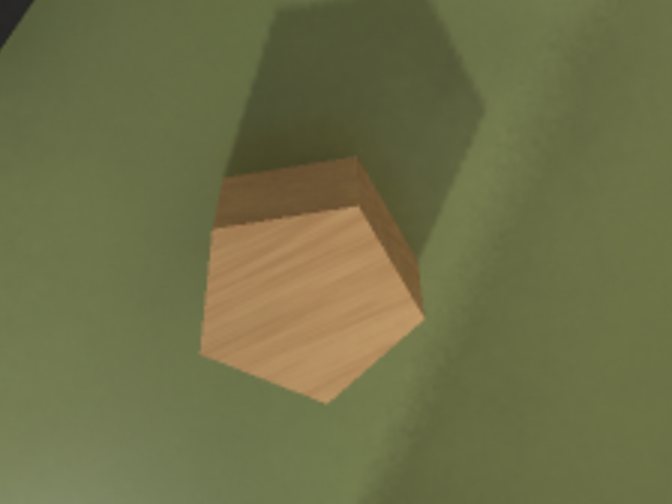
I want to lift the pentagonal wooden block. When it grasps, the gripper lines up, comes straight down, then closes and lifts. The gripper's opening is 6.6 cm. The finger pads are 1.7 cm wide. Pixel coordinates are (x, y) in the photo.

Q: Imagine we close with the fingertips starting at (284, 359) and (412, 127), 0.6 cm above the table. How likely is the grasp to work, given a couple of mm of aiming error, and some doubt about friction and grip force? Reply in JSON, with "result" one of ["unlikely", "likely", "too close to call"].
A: {"result": "likely"}
